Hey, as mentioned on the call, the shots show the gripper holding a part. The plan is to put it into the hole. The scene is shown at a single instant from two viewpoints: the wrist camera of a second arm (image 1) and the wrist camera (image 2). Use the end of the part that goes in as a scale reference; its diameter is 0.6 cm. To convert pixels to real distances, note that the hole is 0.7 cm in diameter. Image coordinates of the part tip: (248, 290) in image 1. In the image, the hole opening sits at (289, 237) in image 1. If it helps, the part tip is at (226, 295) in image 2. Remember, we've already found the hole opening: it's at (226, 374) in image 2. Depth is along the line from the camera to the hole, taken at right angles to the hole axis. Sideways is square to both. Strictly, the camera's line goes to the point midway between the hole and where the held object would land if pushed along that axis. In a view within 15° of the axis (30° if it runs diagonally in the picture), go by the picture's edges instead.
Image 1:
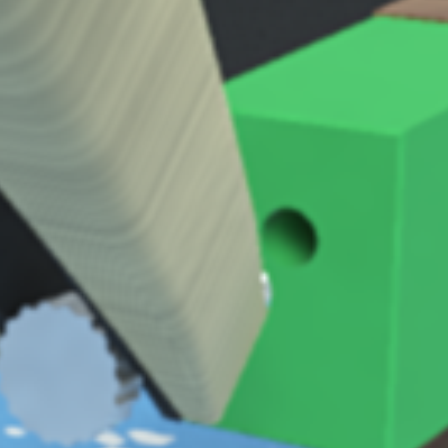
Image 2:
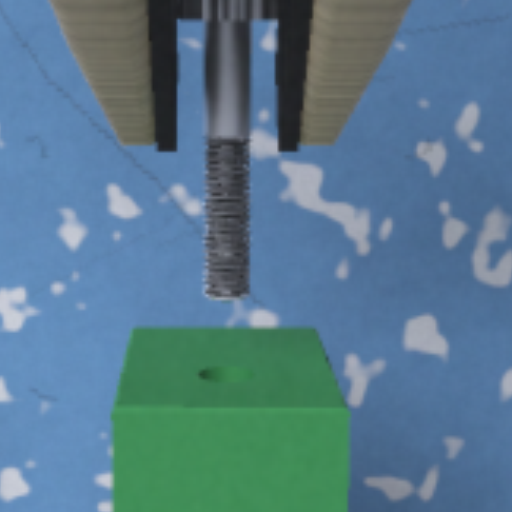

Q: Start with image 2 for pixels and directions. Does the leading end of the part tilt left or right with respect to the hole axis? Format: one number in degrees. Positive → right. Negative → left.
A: 0
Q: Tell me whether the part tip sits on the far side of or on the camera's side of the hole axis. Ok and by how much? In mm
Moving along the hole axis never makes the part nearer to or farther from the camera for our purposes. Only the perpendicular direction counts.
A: 3.5 mm to the far side
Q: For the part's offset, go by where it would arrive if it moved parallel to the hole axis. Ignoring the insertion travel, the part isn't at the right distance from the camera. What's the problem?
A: It's too far from the camera.
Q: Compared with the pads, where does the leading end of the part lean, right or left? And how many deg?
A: 0°
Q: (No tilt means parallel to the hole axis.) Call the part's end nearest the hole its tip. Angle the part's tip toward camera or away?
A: toward
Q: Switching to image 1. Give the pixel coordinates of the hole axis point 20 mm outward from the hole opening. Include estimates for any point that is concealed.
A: (199, 287)
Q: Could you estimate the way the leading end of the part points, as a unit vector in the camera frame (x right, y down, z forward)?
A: [0.60, -0.26, 0.76]
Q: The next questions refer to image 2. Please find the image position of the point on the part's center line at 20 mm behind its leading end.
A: (227, 136)
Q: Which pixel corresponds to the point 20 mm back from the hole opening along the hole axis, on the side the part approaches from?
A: (227, 214)
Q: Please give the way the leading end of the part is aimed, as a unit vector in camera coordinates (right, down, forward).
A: [0.00, 0.97, 0.22]
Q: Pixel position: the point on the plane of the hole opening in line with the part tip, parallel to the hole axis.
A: (226, 366)
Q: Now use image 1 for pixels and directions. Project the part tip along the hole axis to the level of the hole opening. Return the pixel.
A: (288, 267)
